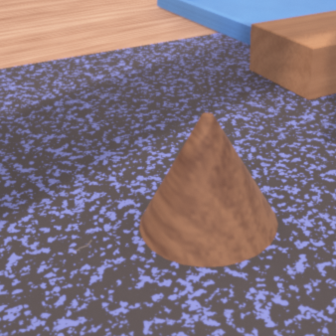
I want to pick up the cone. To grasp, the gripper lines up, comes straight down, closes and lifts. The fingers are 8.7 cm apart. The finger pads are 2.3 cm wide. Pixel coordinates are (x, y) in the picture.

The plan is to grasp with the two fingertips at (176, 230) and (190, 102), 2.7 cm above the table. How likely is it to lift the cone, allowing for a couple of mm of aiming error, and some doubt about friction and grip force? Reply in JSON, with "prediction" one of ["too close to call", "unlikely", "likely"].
{"prediction": "too close to call"}
